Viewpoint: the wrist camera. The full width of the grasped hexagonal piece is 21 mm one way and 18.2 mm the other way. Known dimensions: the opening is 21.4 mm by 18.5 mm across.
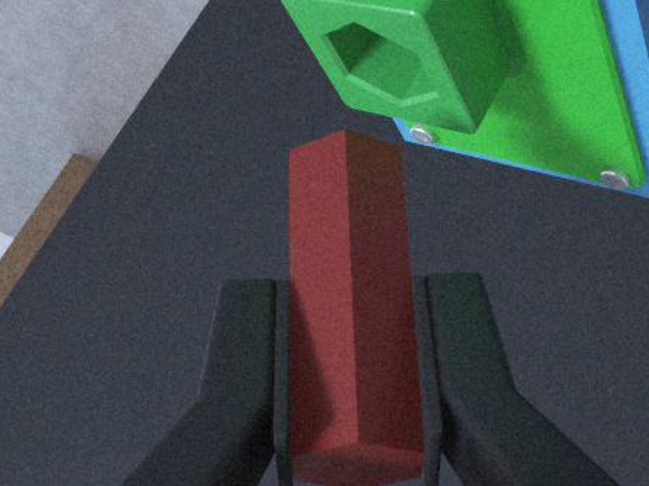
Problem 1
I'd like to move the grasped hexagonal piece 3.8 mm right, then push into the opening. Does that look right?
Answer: Not yet. That move goes the wrong way. Tilt the grasped hexagonal piece's rear end 26° left and 18° away from the camera, pivoting on its tip. Turn it 22° counterclockwise, as seen from its rear end. Move the grasped hexagonal piece 3.8 mm left. Then push it straight in.
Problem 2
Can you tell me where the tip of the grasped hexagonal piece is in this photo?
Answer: [345, 166]
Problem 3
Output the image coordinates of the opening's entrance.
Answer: [378, 66]
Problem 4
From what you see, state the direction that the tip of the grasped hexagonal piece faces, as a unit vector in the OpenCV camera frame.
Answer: [-0.02, -0.85, 0.52]
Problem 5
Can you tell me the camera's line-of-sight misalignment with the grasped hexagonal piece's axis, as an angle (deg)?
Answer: 55
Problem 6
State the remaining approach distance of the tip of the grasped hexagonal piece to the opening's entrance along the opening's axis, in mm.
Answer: 19.2 mm
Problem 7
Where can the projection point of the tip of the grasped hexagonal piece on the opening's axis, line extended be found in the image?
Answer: [325, 155]
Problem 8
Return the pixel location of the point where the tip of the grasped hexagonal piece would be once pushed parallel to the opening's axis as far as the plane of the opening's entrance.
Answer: [397, 77]
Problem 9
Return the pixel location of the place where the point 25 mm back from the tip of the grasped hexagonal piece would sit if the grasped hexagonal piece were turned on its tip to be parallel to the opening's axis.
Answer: [271, 292]
